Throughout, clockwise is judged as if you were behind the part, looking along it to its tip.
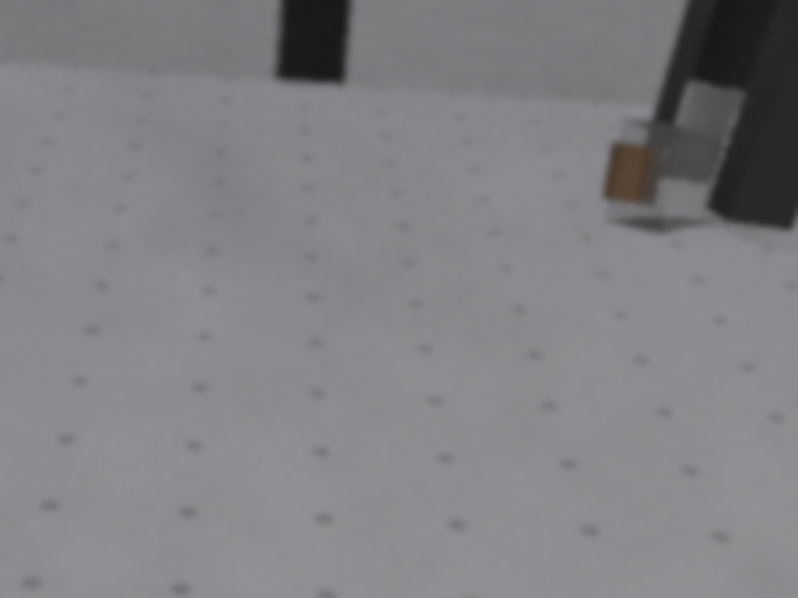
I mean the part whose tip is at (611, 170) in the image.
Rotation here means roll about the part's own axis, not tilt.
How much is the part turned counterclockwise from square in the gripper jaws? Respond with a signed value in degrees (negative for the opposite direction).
-14
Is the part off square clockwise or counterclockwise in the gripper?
Clockwise
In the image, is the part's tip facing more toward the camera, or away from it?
Toward
